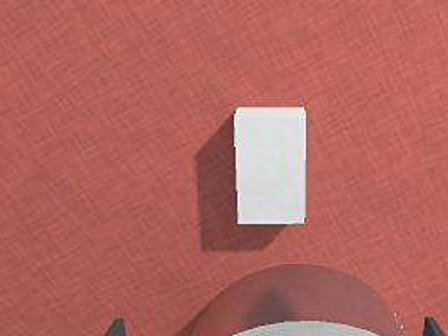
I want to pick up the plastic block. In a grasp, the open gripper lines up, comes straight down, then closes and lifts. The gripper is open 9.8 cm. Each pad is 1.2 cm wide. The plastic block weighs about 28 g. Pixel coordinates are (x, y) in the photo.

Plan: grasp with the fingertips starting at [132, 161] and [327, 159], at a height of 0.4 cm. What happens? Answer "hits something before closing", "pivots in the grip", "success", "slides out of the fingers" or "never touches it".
success
